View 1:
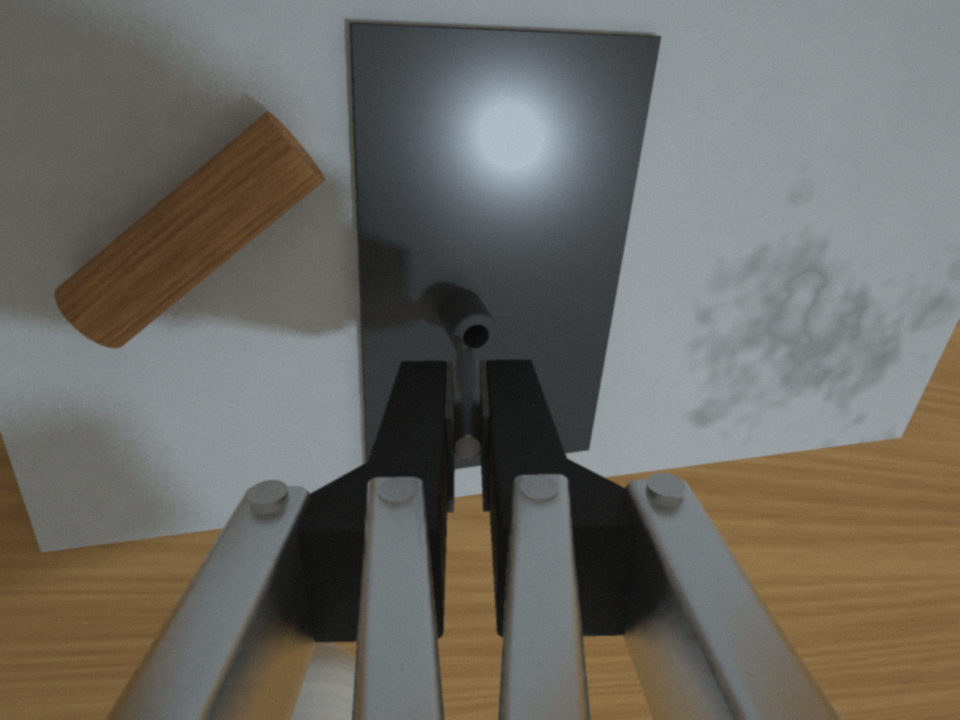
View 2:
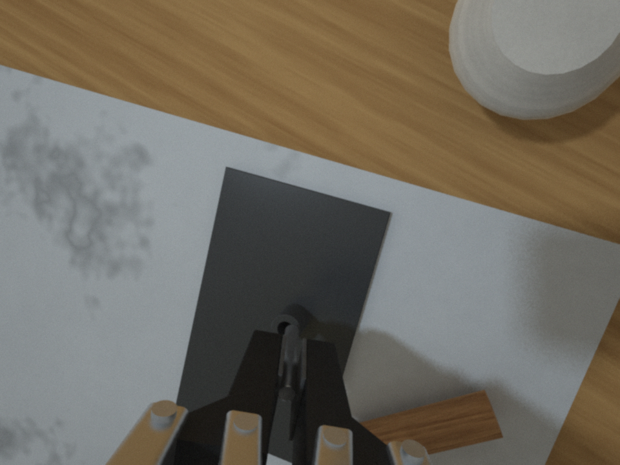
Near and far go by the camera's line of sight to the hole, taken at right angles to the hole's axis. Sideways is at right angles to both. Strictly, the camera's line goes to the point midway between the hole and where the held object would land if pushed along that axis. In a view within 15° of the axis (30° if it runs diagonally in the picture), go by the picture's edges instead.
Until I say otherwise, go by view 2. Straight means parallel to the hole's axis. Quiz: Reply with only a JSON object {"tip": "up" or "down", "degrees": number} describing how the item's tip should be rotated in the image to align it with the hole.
{"tip": "down", "degrees": 7.3}

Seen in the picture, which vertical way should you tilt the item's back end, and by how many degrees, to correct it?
Up, 7.3°

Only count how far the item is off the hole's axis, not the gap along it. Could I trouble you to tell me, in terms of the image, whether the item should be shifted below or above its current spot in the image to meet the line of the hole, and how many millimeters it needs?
Below, 1.5 mm

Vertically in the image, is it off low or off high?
High

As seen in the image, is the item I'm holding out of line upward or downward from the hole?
upward

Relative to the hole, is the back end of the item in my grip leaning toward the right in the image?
Yes

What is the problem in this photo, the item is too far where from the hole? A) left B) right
B

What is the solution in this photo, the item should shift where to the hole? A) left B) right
A
